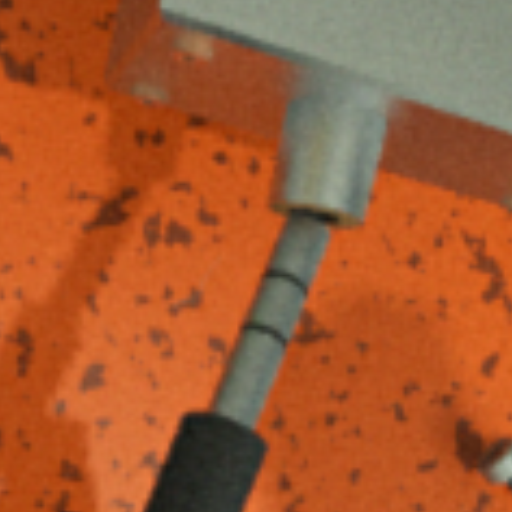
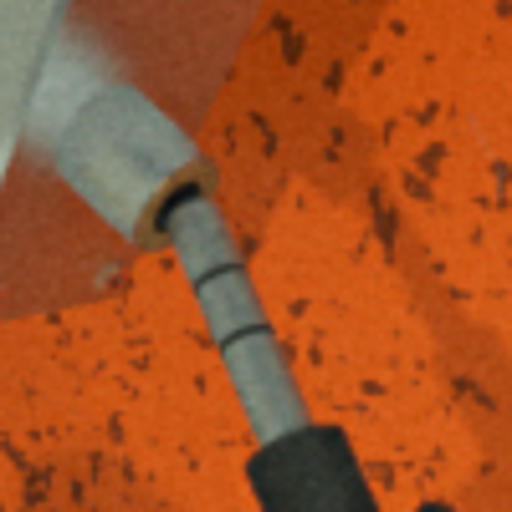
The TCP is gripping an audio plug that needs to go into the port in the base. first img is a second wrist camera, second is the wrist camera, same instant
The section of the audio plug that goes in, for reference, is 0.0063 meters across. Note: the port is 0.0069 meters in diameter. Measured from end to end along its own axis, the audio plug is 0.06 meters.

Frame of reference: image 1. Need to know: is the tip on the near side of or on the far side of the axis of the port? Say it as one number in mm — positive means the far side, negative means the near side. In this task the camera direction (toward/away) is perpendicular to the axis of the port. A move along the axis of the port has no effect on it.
1.1

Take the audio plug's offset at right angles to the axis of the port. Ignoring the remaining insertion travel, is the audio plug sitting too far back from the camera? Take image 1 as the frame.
Yes.

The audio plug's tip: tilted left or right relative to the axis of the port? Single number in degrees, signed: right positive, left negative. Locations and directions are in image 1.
9

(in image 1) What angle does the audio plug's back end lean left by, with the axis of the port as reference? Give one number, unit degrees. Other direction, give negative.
9

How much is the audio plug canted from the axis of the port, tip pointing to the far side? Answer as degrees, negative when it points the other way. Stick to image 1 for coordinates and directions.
20

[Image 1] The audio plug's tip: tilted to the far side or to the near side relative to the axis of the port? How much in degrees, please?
20 degrees to the far side
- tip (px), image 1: [309, 224]
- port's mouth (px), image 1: [314, 215]
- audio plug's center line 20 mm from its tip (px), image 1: [253, 361]
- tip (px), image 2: [190, 211]
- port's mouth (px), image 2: [177, 207]
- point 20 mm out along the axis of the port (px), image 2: [306, 328]
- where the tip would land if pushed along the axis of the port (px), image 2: [184, 206]
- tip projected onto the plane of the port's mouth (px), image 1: [311, 216]
